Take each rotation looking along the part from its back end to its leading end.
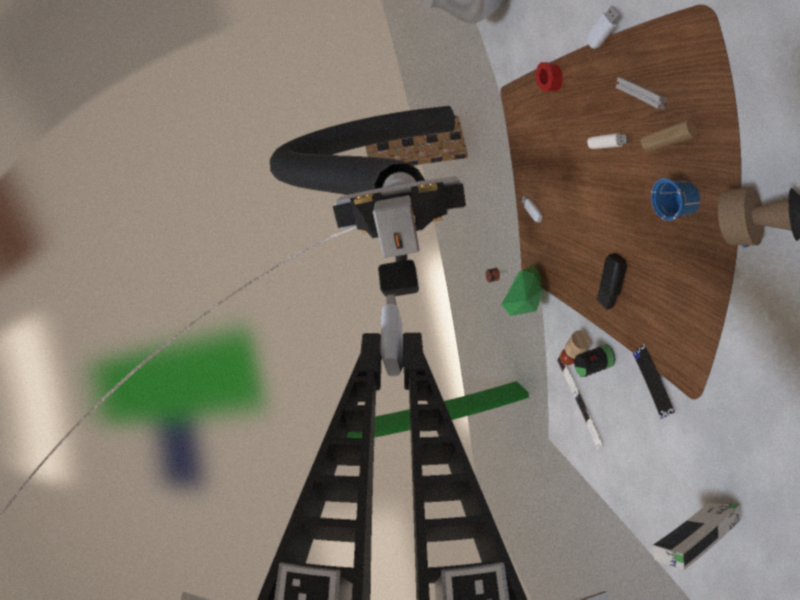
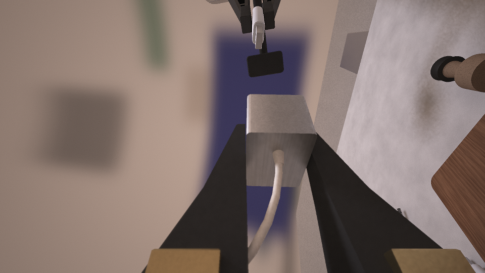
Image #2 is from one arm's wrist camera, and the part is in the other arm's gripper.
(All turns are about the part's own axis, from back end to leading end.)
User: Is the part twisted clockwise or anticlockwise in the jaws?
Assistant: Anticlockwise
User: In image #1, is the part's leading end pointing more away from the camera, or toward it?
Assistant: Away
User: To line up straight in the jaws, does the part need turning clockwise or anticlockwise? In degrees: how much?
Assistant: Clockwise, 10.9°
